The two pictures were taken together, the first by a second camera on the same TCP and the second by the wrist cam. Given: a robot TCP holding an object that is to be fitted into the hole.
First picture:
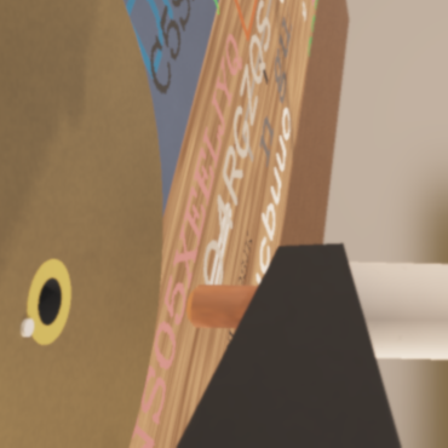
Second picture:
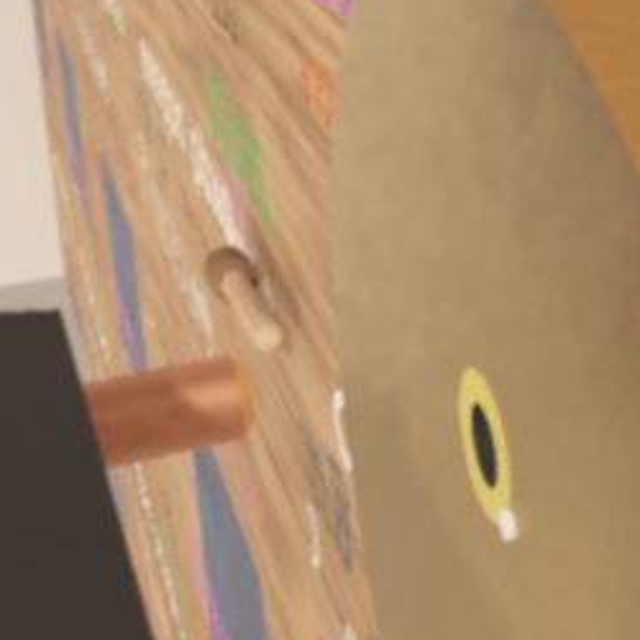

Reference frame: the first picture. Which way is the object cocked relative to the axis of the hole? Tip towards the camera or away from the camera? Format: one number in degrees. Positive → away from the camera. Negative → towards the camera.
+2
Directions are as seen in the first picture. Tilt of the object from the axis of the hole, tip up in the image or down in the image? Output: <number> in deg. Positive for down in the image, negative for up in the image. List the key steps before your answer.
Tip at [192, 305]
30 mm back along its center line: [423, 310]
If it were straight, that would be at [424, 303]
The difference has a component of 7.1 px down in the image
At about 7.83 px/mm, that's 7.1 / 7.83 = 0.9 mm
Its rear end leans asin(0.9 / 30) = 2° that way, so its tip points up in the image
Final answer: -2
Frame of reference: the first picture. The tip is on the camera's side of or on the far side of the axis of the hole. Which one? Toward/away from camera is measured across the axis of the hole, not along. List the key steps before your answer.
The first picture: tip at [192, 305], hole at [49, 301]
The second picture: tip at [246, 393], hole at [484, 445]
Let g be the gap along the axis, d the offset away from the first picture's camera, and s the offset downward in the first picture
s ≈ 0.7 mm
In the first picture it looks 16.2 mm out along the axis: 0.9 g + 0.44 d = 16.2
In the second picture it looks -5.9 mm across the axis (down is positive): -1.0 d + 0.09 s = -5.9
Solving: g = 15.1 mm, d = 6.0 mm
Final answer: far side
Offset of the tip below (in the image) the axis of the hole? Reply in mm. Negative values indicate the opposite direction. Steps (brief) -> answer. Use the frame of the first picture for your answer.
Tip at [192, 305], hole at [49, 301]
Gap along the axis ≈ 15.1 mm
Pushed straight in, it lands at [72, 306]
Its miss has a component of 5.7 px down in the image
Scale that way ≈ 8.22 px/mm
Offset = 5.7 / 8.22 = 0.7 mm
Final answer: +0.7
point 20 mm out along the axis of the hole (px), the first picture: [216, 299]
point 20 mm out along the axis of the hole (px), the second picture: [184, 503]
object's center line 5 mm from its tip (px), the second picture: [170, 410]
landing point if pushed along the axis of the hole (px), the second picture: [471, 354]
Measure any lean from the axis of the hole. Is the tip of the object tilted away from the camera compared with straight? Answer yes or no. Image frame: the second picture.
yes
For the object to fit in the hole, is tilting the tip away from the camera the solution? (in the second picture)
No
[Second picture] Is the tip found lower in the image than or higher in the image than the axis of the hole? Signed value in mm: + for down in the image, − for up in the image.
-6.0
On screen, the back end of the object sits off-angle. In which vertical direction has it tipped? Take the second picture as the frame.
Down
